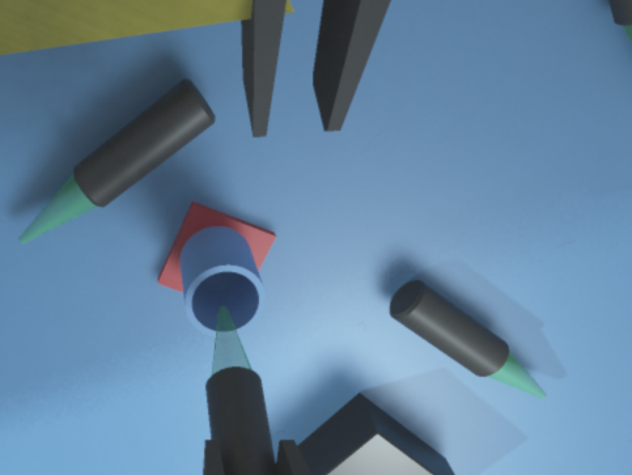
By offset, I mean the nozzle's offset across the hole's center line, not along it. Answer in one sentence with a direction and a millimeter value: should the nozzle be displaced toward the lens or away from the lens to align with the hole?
It should be displaced 0.7 mm toward the lens.
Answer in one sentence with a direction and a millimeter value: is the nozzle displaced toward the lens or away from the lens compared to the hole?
It is displaced 0.7 mm away from the lens.
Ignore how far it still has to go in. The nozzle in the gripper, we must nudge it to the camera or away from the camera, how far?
To the camera, 0.7 mm.
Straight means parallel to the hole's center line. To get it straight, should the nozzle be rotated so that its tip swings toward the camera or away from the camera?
Away from the camera
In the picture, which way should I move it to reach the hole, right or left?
right
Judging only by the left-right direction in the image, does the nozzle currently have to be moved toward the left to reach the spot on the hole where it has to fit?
No
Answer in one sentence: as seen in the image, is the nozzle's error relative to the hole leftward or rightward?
Its error is leftward.
